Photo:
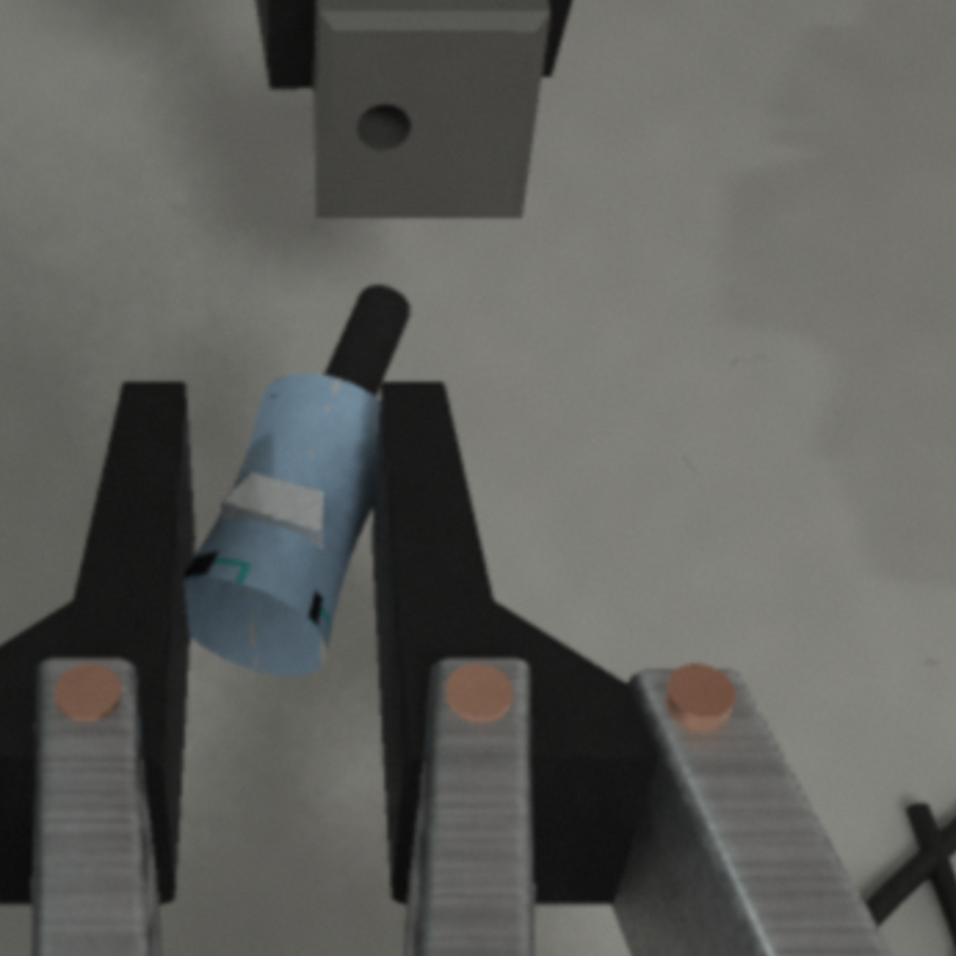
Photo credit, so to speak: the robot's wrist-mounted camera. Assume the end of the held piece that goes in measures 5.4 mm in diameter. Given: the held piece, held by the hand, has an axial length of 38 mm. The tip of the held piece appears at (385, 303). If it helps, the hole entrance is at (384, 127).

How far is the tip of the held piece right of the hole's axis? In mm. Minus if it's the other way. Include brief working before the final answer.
Tip at (385, 303), hole at (384, 127)
Gap along the axis ≈ 26.1 mm
Pushed straight in, it lands at (374, 148)
Its miss has a component of 10.9 px left
Scale that way ≈ 9.31 px/mm
Offset = 10.9 / 9.31 = 1.2 mm
So: -1.2
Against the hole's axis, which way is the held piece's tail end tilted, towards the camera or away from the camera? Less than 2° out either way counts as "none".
Away
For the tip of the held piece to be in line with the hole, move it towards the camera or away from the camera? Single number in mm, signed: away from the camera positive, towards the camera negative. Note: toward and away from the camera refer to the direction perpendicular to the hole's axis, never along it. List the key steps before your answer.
Tip at (385, 303), hole at (384, 127)
Gap along the axis ≈ 26.1 mm
Pushed straight in, it lands at (374, 148)
Its miss has a component of 20.4 px away from the camera
Scale that way ≈ 7.9 px/mm
Offset = 20.4 / 7.9 = 2.6 mm
So: -2.6
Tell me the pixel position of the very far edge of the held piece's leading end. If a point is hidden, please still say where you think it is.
(387, 322)
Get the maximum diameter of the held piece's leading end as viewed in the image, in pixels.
55 px
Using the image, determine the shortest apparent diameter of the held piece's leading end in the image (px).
36 px
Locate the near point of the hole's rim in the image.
(382, 104)
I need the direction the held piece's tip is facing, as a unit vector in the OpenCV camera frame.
[0.34, -0.78, 0.53]
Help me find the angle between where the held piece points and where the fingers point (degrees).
22°
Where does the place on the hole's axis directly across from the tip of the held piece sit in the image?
(395, 281)
